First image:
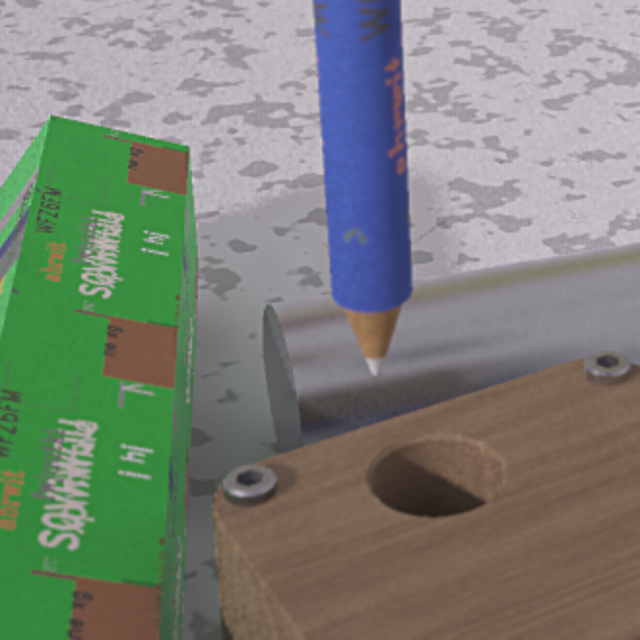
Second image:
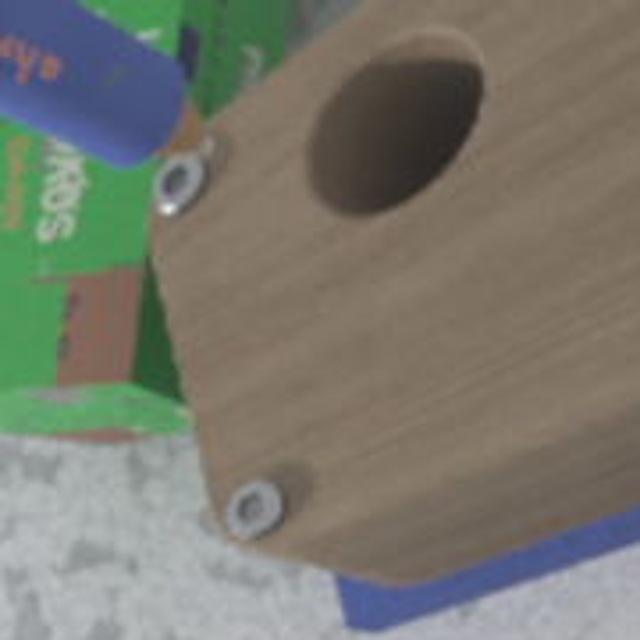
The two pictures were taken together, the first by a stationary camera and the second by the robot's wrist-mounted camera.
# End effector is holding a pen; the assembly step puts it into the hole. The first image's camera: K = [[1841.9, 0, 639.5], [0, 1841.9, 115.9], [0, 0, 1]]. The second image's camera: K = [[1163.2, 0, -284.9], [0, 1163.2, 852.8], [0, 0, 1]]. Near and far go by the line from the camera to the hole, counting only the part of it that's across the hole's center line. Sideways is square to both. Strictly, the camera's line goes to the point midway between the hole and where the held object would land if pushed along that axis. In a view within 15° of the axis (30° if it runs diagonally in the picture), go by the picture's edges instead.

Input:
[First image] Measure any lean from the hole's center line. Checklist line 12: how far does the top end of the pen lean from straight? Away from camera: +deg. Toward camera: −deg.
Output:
-3°
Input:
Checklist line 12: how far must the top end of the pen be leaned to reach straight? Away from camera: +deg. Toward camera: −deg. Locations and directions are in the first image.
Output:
3°
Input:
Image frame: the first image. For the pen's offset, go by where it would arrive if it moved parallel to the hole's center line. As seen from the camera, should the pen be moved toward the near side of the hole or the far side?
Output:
far
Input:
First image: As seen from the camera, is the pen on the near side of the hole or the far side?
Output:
near
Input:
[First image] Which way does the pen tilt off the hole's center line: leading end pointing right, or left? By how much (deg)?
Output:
1° right
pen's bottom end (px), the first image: (376, 372)
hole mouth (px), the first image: (437, 474)
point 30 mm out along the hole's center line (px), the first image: (433, 261)
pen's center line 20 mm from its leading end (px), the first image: (368, 223)
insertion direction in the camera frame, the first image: [-0.03, 0.91, 0.42]
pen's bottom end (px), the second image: (209, 148)
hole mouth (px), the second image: (390, 125)
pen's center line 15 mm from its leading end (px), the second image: (115, 99)
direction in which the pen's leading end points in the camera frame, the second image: [0.81, -0.07, 0.59]
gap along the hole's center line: 19.4 mm
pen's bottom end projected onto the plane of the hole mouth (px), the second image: (306, 211)
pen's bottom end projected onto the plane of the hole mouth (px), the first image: (381, 511)
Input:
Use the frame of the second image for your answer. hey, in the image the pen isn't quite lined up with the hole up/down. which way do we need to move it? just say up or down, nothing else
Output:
up
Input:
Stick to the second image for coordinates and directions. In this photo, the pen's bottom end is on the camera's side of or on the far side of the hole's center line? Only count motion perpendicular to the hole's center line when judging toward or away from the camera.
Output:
far side
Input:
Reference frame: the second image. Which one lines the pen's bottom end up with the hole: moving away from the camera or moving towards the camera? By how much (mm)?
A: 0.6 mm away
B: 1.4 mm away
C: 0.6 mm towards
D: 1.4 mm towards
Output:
D
